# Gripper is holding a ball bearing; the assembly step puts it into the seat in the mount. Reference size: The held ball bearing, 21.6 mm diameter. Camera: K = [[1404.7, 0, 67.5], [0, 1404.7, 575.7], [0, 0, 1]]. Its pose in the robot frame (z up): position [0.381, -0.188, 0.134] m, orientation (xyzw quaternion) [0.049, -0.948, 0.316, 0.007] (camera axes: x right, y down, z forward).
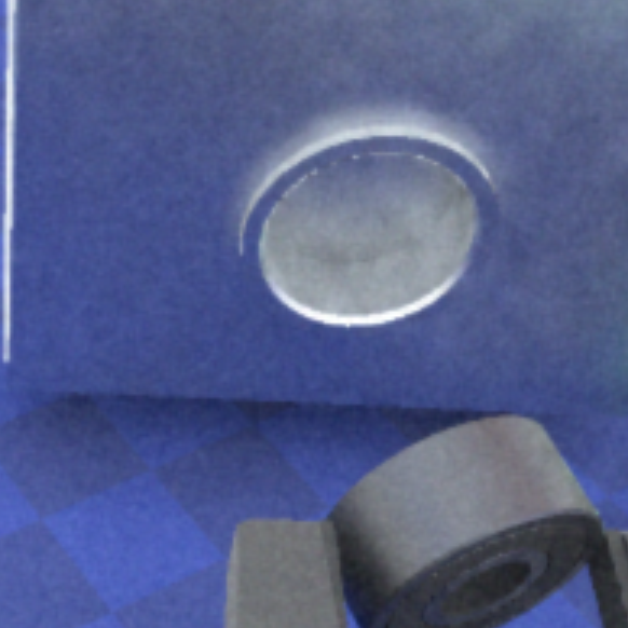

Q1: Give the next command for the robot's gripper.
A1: Swing the ball bearing's back end 18 deg to the left and 13 deg nearer to the camera, pivoting on its leading end. Shift the ball bearing 1.8 mm to the left and 5.1 mm further from the camera. Then slide it straight in.
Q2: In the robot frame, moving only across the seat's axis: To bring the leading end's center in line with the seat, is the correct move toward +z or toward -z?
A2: -z
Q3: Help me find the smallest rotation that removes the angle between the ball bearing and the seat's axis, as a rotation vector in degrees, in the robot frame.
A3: [6, 0, -21]
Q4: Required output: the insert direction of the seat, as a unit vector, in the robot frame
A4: [0.07, -1.00, 0.00]
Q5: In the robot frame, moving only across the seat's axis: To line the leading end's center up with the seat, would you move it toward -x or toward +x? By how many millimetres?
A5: 0.0 mm
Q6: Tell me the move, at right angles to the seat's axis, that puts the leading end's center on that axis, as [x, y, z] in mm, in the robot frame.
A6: [0.0, 0.0, -5.4]
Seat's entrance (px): [368, 243]
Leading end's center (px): [431, 497]
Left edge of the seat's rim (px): [266, 266]
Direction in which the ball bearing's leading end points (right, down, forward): [-0.34, -0.82, 0.46]
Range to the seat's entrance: 15.8 cm
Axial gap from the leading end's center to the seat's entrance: 39.9 mm
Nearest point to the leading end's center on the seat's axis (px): [417, 535]
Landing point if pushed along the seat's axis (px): [379, 203]
